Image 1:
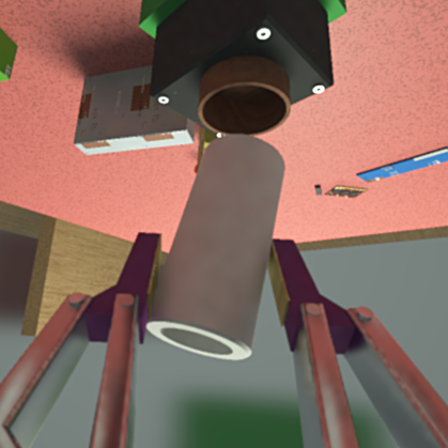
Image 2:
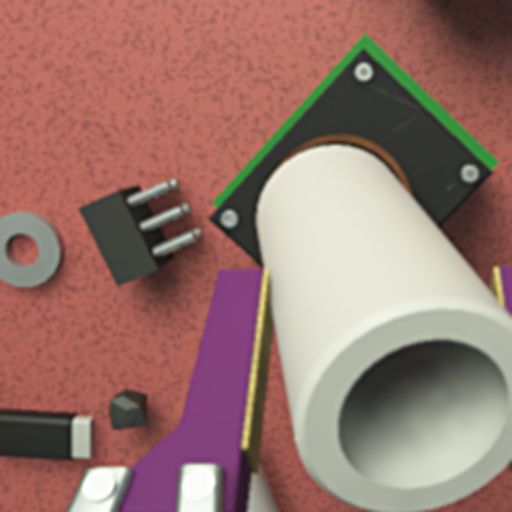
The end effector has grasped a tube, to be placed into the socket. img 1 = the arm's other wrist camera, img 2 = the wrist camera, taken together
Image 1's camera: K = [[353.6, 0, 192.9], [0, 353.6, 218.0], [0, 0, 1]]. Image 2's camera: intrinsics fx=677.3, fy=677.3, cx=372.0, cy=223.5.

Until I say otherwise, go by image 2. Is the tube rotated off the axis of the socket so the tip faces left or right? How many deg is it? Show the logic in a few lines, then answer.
Tip at (332, 217)
50 mm back along its center line: (375, 310)
If it were straight, that would be at (313, 256)
The difference has a component of 60.7 px right
At about 5.28 px/mm, that's 60.7 / 5.28 = 11.5 mm
Its back end leans asin(11.5 / 50) = 13° that way, so its tip points left
Answer: left, 13 deg
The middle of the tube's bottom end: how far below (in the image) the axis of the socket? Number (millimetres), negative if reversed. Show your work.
Tip at (332, 217), socket at (338, 210)
Gap along the axis ≈ 27.3 mm
Pushed straight in, it lands at (338, 204)
Its miss has a component of 5.3 px up in the image
Scale that way ≈ 3.32 px/mm
Offset = 5.3 / 3.32 = 1.6 mm
Answer: -1.6
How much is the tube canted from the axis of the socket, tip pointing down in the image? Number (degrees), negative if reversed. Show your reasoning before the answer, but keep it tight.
Tip at (332, 217)
50 mm back along its center line: (375, 310)
If it were straight, that would be at (313, 256)
The difference has a component of 57.2 px down in the image
At about 5.15 px/mm, that's 57.2 / 5.15 = 11.1 mm
Its back end leans asin(11.1 / 50) = 13° that way, so its tip points up in the image
Answer: -13
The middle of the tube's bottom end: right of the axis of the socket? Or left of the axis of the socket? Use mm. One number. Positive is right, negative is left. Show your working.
Tip at (332, 217), socket at (338, 210)
Gap along the axis ≈ 27.3 mm
Pushed straight in, it lands at (338, 204)
Its miss has a component of 0.4 px left
Scale that way ≈ 3.34 px/mm
Offset = 0.4 / 3.34 = 0.1 mm
Answer: -0.1
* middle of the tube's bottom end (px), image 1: (243, 165)
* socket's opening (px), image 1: (243, 113)
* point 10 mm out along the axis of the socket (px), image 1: (243, 130)
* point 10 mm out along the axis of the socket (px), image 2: (336, 214)
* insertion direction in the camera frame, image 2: [0.01, -0.15, 0.99]
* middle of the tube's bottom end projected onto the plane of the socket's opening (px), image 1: (243, 114)
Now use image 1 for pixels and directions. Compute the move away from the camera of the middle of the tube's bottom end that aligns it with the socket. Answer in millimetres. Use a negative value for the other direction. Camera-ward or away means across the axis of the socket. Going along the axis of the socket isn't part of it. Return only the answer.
-1.6
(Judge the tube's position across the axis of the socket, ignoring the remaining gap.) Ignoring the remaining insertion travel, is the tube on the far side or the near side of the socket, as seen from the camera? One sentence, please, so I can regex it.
It is on the far side.
